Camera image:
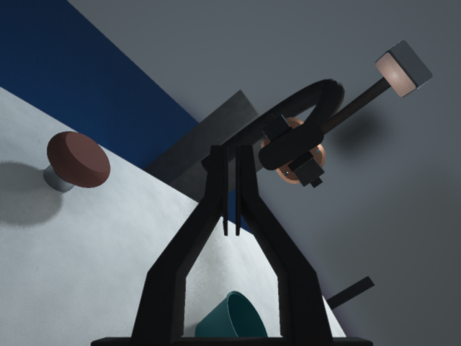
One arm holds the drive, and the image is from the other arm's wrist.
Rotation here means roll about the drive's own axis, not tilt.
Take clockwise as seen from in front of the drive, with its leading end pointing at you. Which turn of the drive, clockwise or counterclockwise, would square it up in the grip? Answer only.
counterclockwise
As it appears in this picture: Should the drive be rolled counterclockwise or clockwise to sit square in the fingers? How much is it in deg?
counterclockwise, 6°
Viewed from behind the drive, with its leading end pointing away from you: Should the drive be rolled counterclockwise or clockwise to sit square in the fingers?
clockwise
